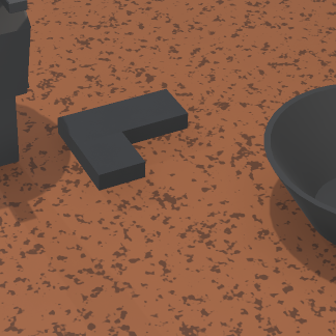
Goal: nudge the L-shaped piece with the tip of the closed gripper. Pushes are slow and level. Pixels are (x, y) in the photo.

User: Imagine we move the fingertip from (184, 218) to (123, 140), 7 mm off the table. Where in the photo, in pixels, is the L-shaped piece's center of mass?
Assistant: (119, 134)

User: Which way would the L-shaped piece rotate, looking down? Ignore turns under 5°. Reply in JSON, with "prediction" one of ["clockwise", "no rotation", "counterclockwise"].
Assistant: {"prediction": "no rotation"}
